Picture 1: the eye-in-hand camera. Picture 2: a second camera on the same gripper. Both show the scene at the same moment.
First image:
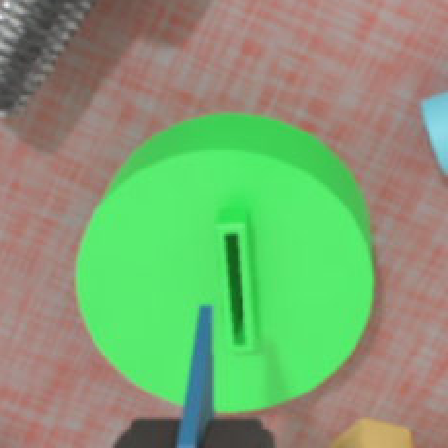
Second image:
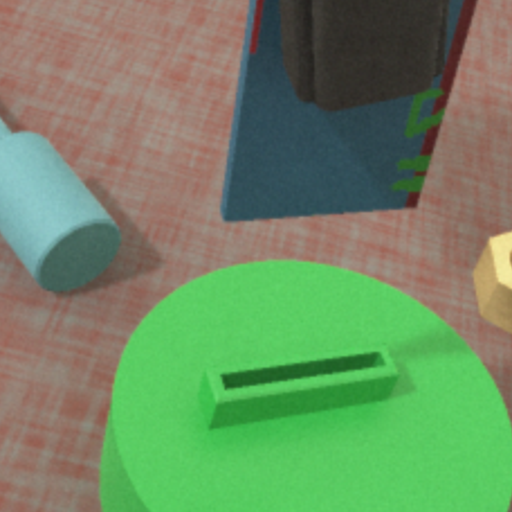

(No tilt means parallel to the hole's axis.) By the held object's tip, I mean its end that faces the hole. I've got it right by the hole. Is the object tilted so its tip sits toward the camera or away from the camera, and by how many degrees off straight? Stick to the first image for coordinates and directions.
Tip away from the camera, 4°
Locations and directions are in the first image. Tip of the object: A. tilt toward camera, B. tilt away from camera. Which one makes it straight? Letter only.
A
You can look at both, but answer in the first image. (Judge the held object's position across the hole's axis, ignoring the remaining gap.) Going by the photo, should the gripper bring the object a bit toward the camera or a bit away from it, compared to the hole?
A bit away from the camera, 6 mm.
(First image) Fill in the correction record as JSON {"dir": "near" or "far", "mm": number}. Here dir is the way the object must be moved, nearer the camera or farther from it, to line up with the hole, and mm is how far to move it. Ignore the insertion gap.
{"dir": "far", "mm": 6}
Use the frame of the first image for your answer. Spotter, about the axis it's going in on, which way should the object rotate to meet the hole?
Counterclockwise
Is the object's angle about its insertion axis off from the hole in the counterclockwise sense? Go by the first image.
No.
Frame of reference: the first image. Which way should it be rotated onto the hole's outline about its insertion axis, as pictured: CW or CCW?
CCW
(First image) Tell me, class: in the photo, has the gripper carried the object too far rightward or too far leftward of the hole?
It has carried it too far leftward.
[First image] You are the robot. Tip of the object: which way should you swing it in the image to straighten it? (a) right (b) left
a
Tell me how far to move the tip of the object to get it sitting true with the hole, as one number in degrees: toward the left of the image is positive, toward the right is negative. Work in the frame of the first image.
-3°
